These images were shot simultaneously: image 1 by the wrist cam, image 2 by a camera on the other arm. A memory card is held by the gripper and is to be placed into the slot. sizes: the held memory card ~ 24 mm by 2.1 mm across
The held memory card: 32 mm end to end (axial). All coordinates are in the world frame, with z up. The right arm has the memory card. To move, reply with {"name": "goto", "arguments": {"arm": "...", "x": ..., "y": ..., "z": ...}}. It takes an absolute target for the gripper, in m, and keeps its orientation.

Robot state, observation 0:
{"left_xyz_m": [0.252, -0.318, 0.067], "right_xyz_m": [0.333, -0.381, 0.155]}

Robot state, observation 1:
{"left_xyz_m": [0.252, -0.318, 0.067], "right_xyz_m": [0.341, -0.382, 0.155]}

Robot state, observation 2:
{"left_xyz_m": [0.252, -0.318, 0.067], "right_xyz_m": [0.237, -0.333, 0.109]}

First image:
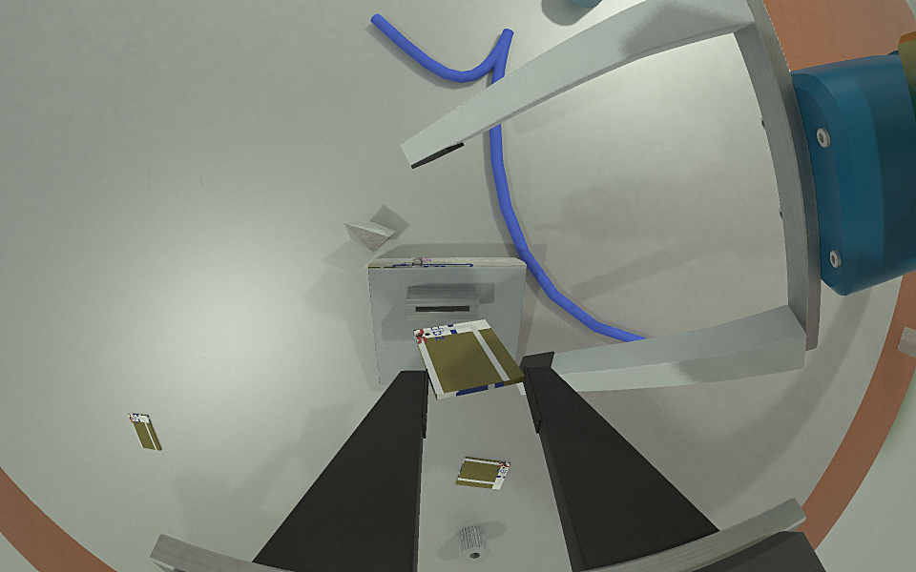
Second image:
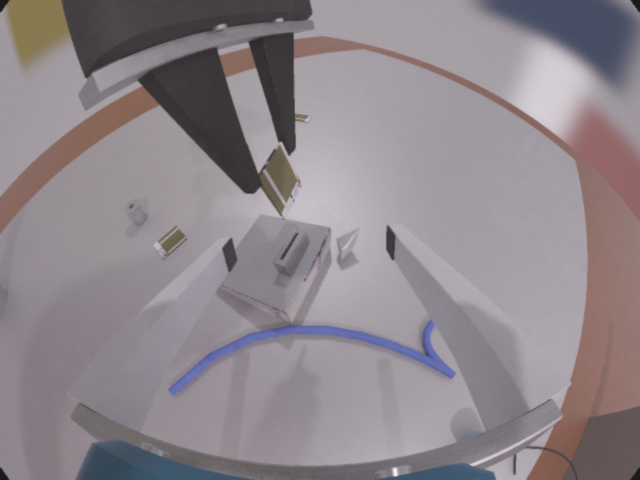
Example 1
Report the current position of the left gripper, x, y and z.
[0.252, -0.318, 0.067]
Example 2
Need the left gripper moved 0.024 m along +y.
{"name": "goto", "arguments": {"arm": "left", "x": 0.252, "y": -0.294, "z": 0.067}}
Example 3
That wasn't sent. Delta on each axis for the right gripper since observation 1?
[-0.104, 0.049, -0.046]
